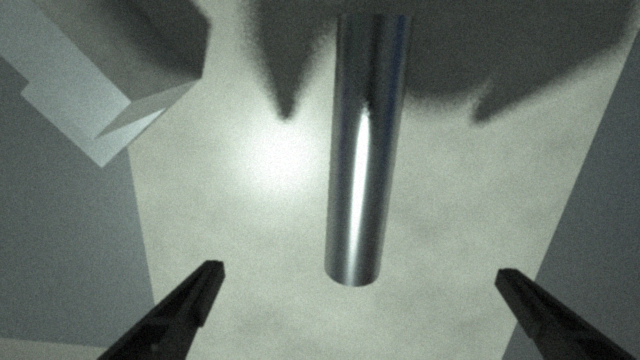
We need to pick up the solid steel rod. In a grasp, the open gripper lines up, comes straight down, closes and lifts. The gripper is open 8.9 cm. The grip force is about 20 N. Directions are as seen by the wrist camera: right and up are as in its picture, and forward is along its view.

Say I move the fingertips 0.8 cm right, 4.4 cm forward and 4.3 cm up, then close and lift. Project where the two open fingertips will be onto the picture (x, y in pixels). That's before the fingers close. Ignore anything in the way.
[269, 150] and [462, 153]

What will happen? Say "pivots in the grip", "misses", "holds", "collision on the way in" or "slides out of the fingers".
slides out of the fingers

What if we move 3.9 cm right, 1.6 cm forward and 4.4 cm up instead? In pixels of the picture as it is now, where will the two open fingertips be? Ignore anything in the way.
[338, 143] and [577, 147]

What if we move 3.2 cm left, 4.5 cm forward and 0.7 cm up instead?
[185, 228] and [375, 232]

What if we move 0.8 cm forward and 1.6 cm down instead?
[231, 306] and [483, 314]
